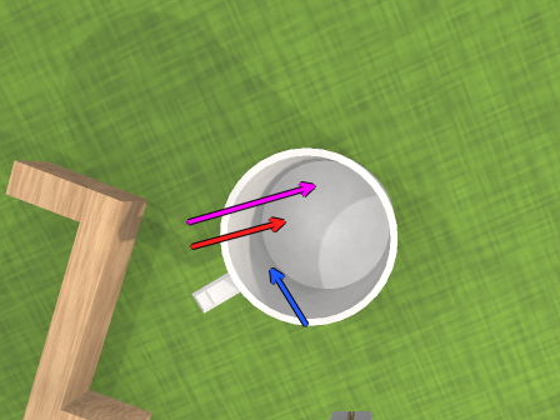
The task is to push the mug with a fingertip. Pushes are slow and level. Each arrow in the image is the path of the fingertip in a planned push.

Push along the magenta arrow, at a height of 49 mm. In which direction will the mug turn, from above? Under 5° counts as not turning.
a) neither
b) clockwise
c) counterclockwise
b
